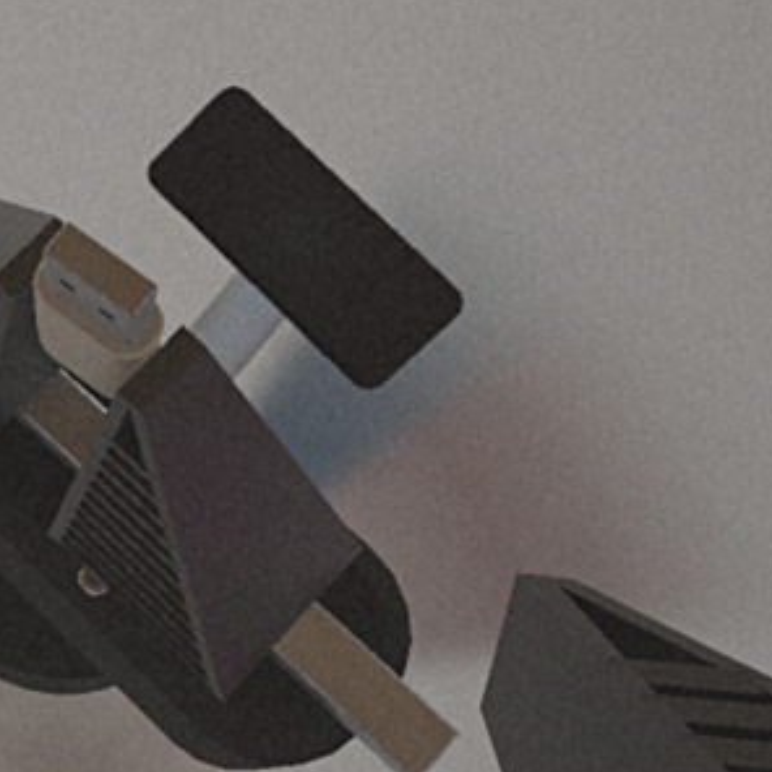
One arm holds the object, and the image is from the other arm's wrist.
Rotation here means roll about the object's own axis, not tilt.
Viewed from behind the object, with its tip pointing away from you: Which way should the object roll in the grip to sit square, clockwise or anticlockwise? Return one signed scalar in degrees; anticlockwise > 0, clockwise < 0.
+5
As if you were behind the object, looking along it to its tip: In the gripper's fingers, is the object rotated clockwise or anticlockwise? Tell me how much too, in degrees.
clockwise, 5°
